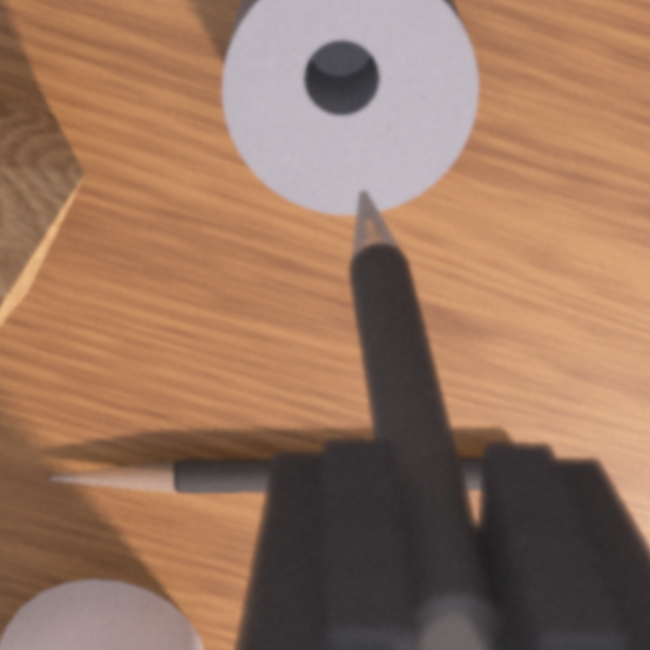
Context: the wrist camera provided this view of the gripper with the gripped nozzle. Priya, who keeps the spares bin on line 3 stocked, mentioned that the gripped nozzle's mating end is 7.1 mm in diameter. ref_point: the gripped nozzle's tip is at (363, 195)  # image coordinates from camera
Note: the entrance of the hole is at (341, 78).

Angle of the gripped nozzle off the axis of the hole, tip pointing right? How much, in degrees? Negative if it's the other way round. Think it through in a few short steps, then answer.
Tip at (363, 195)
50 mm back along its center line: (395, 349)
If it were straight, that would be at (376, 348)
The difference has a component of 19.4 px right
At about 9.29 px/mm, that's 19.4 / 9.29 = 2.1 mm
Its rear end leans asin(2.1 / 50) = 2° that way, so its tip points left
Final answer: -2
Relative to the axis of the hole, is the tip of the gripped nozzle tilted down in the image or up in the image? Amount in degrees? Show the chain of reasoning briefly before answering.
Tip at (363, 195)
50 mm back along its center line: (395, 349)
If it were straight, that would be at (376, 348)
The difference has a component of 1.2 px down in the image
At about 8.43 px/mm, that's 1.2 / 8.43 = 0.1 mm
Its rear end leans asin(0.1 / 50) = 0° that way
Final answer: 0°
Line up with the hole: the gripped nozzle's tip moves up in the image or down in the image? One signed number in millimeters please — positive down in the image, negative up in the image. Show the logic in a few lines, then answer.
Tip at (363, 195), hole at (341, 78)
Gap along the axis ≈ 53.1 mm
Pushed straight in, it lands at (355, 93)
Its miss has a component of 14.9 px down in the image
Scale that way ≈ 5.81 px/mm
Offset = 14.9 / 5.81 = 2.6 mm
Final answer: -2.6
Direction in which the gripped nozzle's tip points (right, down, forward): [-0.04, -0.47, 0.88]
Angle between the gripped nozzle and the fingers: 7°
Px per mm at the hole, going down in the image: 5.8
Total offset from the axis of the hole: 3.5 mm
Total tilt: 2°
